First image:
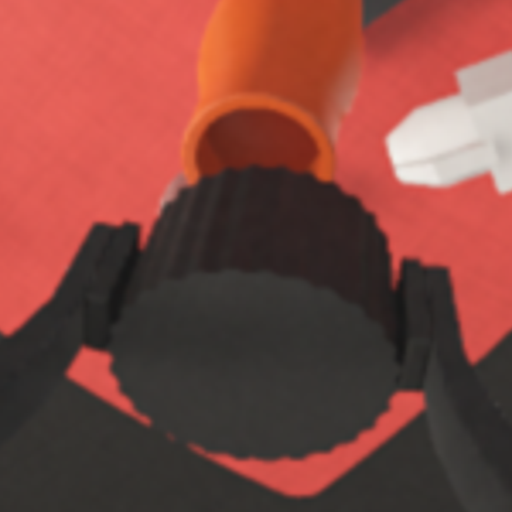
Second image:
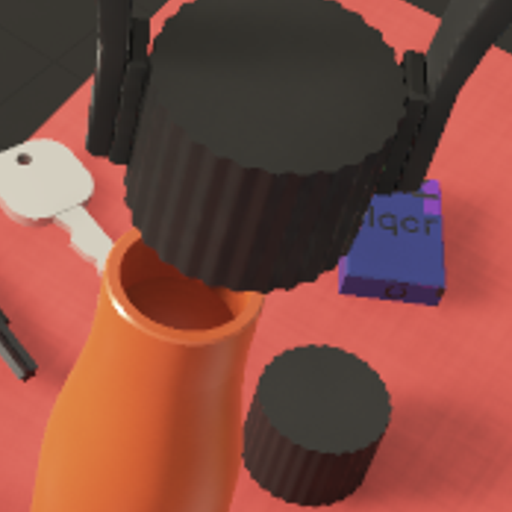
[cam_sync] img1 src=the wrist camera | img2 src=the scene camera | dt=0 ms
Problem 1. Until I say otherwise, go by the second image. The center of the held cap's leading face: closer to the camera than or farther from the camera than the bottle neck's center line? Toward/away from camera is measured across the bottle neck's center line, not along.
Closer

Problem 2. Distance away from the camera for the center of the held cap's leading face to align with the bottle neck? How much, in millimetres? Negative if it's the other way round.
2.9
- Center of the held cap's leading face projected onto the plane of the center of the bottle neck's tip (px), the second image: (212, 302)
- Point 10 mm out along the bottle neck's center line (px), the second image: (198, 228)
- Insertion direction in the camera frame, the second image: [-0.06, 0.58, 0.81]
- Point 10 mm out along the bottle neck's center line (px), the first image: (250, 194)
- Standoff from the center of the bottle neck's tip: 20.7 mm
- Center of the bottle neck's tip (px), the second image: (185, 278)
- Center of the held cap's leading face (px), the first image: (269, 262)
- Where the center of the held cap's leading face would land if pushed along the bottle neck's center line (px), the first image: (281, 186)
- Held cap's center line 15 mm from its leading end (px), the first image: (257, 337)

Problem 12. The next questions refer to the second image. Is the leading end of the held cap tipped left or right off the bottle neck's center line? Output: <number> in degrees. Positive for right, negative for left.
-0.7

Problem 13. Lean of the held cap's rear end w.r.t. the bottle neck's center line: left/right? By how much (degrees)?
0.7 degrees right
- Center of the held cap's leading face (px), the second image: (242, 197)
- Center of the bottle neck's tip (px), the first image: (257, 161)
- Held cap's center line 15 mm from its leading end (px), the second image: (266, 114)
